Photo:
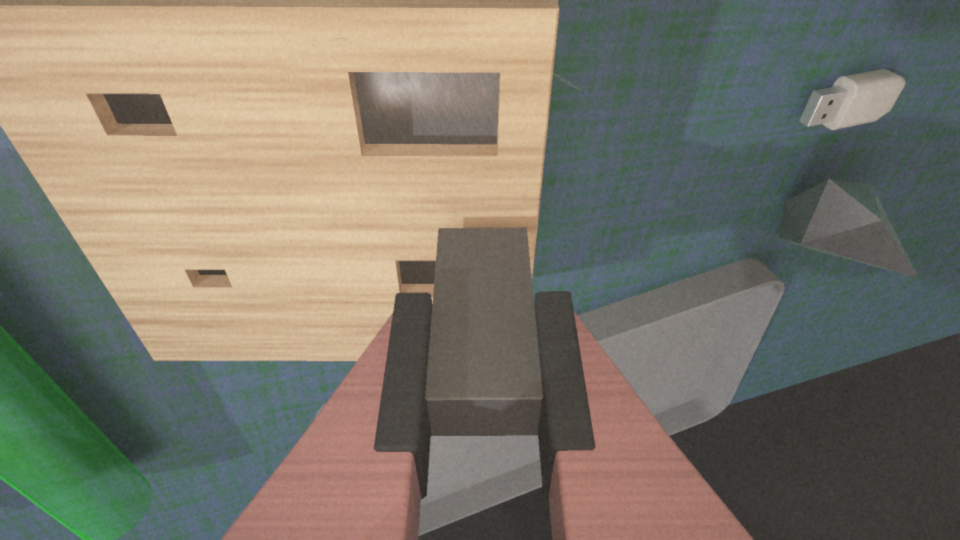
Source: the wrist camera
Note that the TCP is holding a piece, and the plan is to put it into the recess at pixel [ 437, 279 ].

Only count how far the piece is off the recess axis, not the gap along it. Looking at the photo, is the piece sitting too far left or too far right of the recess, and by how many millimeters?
Too far right, 10.1 mm
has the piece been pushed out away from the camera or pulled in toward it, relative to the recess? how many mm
pulled in toward the camera, 16.6 mm
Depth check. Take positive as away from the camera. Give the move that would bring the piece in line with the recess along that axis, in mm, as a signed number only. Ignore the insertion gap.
+16.6
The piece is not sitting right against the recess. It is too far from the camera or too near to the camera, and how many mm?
Too near to the camera, by 16.6 mm.
